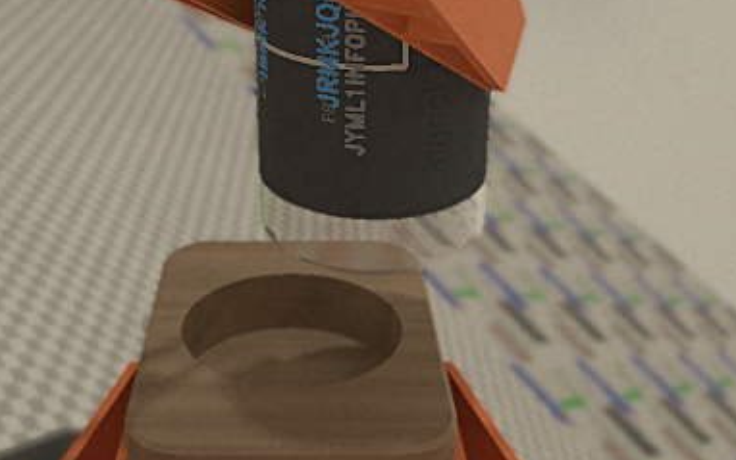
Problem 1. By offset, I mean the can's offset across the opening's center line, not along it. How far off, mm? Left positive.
-11.9 mm

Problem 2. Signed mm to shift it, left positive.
11.9 mm

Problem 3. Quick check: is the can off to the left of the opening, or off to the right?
It's off to the right.

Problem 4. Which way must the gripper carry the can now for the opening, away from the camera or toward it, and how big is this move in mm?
Away from the camera, 3.2 mm.

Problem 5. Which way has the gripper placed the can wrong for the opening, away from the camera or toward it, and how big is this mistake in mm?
Toward the camera, 3.2 mm.

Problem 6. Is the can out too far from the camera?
No

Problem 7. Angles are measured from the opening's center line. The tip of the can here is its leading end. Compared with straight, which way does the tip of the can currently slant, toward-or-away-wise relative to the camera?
Away from the camera
